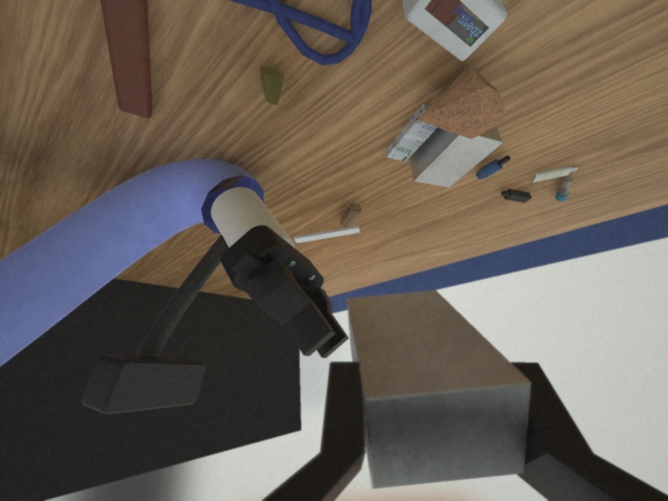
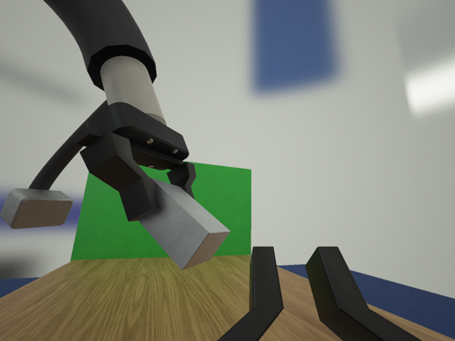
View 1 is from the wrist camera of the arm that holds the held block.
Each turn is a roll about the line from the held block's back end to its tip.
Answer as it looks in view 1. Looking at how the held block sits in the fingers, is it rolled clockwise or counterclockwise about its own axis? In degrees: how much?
5 degrees counterclockwise
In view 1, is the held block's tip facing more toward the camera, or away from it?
Away
